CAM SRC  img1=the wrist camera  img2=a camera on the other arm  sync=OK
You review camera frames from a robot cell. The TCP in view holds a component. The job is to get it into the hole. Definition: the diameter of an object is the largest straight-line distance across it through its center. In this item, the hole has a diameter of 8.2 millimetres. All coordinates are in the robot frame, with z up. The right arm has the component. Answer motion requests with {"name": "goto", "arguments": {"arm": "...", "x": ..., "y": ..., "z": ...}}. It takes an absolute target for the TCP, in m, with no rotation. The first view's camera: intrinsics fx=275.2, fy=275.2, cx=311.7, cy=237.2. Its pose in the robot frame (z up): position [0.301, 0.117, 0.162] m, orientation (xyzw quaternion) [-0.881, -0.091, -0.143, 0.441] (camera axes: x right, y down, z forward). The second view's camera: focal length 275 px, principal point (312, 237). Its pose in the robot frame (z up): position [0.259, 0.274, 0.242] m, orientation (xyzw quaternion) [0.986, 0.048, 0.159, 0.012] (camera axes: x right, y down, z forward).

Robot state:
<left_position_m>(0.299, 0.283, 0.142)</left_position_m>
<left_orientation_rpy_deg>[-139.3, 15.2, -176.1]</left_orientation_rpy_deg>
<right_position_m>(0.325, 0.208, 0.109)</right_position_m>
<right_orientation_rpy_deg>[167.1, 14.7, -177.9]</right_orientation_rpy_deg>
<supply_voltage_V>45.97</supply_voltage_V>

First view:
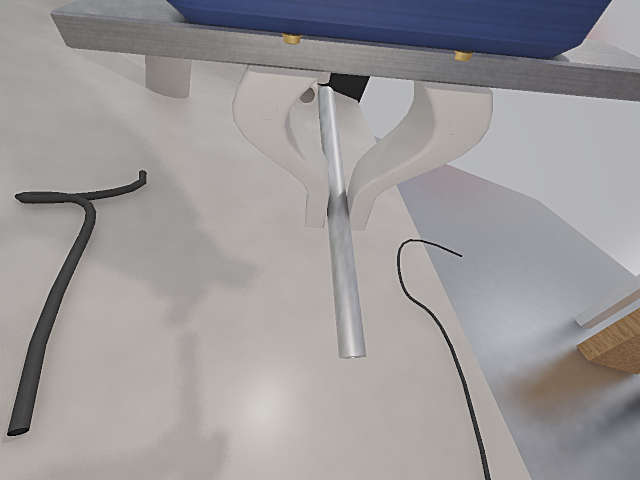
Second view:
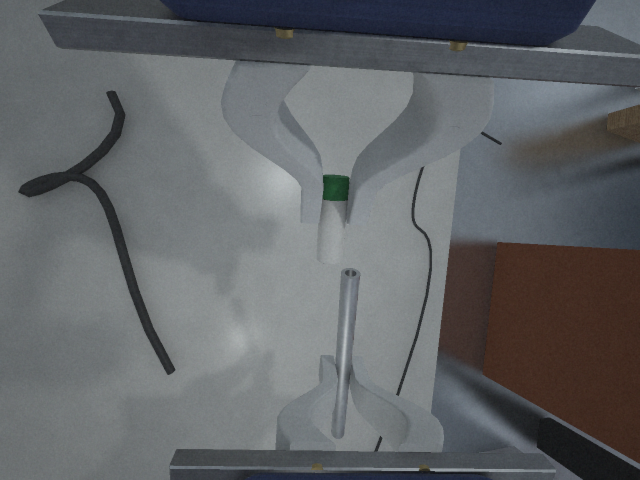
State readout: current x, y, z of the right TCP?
(0.325, 0.208, 0.109)
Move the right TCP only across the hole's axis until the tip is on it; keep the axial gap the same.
{"name": "goto", "arguments": {"arm": "right", "x": 0.317, "y": 0.208, "z": 0.104}}
